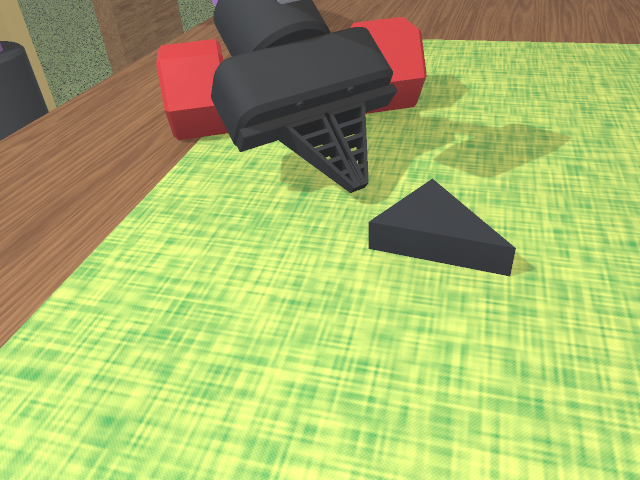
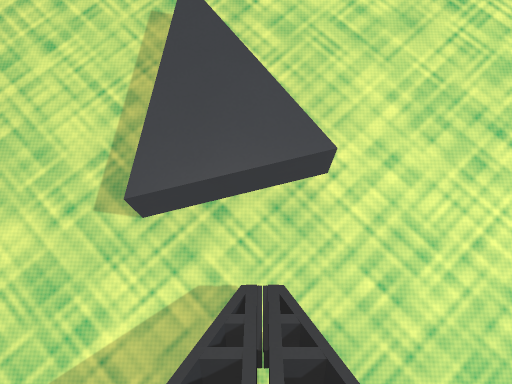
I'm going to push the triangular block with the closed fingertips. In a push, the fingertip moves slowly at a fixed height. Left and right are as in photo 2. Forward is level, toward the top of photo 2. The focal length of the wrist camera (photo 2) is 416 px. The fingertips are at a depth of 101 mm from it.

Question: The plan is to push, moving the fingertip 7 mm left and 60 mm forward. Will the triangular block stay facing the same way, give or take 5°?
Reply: No.

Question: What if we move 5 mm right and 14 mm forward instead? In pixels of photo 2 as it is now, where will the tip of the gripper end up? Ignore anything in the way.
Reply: [282, 238]
